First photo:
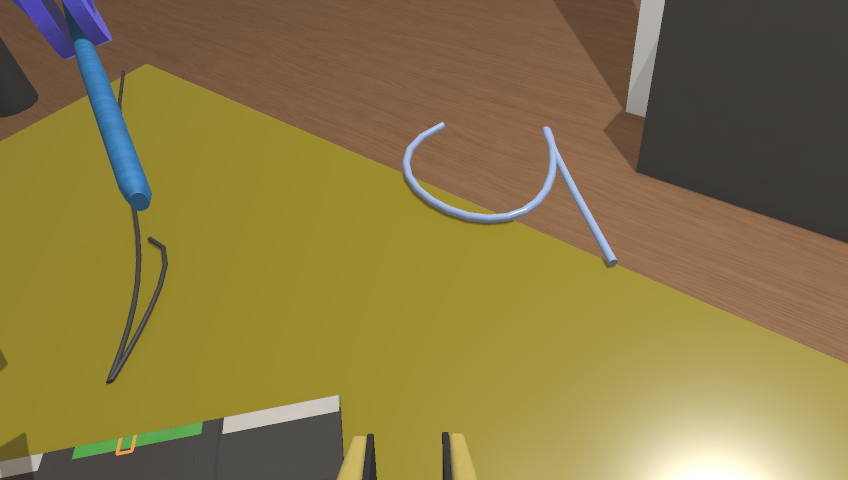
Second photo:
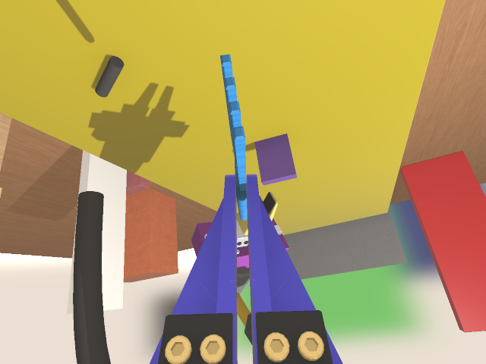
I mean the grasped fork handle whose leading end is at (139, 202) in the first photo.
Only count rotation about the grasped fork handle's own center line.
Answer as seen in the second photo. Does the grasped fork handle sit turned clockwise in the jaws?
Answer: No

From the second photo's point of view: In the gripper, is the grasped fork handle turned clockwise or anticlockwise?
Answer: Anticlockwise

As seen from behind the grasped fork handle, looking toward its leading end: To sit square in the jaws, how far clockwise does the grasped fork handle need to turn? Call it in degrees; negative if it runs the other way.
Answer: +8

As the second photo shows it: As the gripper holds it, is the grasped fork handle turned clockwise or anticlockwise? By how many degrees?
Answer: Anticlockwise, 8°
